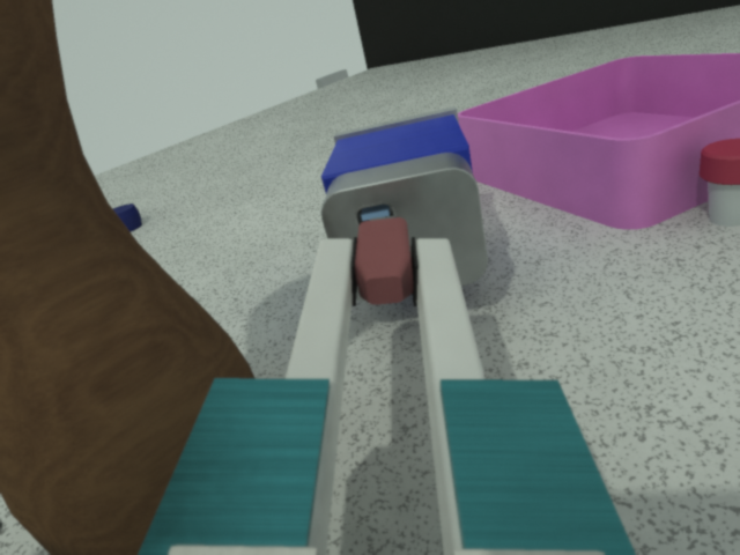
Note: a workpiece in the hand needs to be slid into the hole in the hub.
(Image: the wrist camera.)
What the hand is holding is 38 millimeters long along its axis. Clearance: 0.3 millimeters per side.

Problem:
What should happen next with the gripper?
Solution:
Twist the workpiece 5 degrees counterclockwise, as seen from its rear end. Shift the workpiece 3.2 mm left. Then slide it straight in.
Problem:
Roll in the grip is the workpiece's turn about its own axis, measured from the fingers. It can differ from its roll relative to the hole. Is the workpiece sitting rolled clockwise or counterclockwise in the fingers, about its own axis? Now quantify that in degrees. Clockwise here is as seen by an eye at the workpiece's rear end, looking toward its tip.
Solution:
Counterclockwise, 7 degrees
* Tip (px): (384, 226)
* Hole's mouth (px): (375, 216)
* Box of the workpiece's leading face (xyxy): [366, 215, 402, 237]
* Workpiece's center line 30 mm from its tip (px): (384, 275)
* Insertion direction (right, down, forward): [0.05, -0.48, 0.87]
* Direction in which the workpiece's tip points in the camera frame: [0.02, -0.50, 0.86]
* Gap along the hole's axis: 8.6 mm
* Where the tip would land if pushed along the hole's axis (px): (385, 216)
